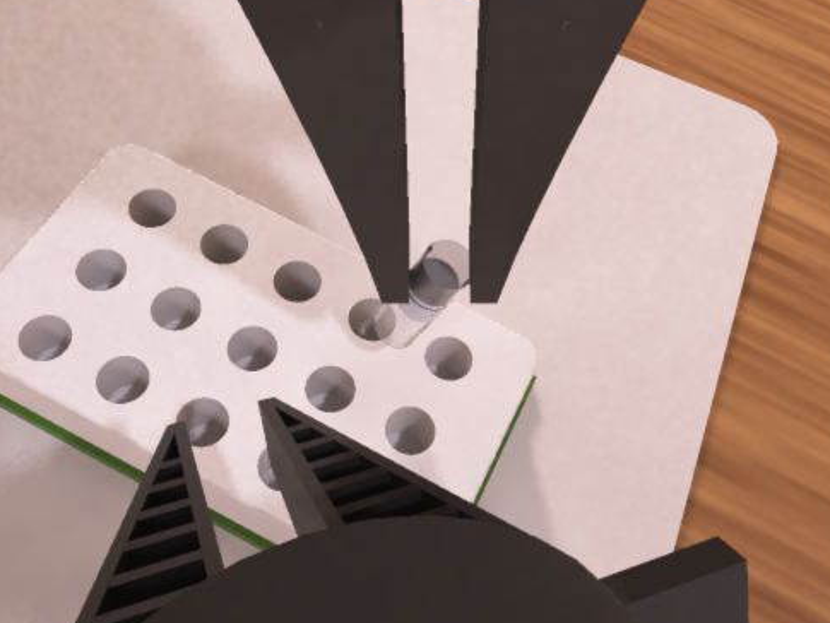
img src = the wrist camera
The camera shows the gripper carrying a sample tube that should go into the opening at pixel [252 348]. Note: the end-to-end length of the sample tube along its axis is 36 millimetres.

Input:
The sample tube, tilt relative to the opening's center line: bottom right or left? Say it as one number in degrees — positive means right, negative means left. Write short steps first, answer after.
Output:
Bottom at (395, 327)
30 mm back along its center line: (439, 276)
If it were straight, that would be at (412, 258)
The difference has a component of 28.3 px right
At about 5.09 px/mm, that's 28.3 / 5.09 = 5.6 mm
Its upper end leans asin(5.6 / 30) = 11° that way, so its bottom points left
Answer: -11

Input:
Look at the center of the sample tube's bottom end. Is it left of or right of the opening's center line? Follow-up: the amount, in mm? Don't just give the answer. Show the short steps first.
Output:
Bottom at (395, 327), opening at (252, 348)
Gap along the axis ≈ 12.1 mm
Pushed straight in, it lands at (390, 350)
Its miss has a component of 137.2 px right
Scale that way ≈ 4.36 px/mm
Offset = 137.2 / 4.36 = 31.5 mm
Answer: 31.5 mm right

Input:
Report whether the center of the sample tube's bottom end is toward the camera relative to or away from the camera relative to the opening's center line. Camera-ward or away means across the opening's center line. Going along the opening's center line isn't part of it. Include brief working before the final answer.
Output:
Bottom at (395, 327), opening at (252, 348)
Gap along the axis ≈ 12.1 mm
Pushed straight in, it lands at (390, 350)
Its miss has a component of 9.2 px away from the camera
Scale that way ≈ 3.94 px/mm
Offset = 9.2 / 3.94 = 2.3 mm
Answer: Away

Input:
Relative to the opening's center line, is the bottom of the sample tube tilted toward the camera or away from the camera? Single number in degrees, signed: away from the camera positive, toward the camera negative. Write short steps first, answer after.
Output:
Bottom at (395, 327)
30 mm back along its center line: (439, 276)
If it were straight, that would be at (412, 258)
The difference has a component of 12.9 px toward the camera
At about 4.39 px/mm, that's 12.9 / 4.39 = 2.9 mm
Its upper end leans asin(2.9 / 30) = 6° that way, so its bottom points away from the camera
Answer: 6

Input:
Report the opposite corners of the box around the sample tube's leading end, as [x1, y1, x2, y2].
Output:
[375, 307, 415, 347]

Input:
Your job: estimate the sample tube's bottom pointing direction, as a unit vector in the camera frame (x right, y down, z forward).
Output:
[-0.32, 0.40, 0.86]
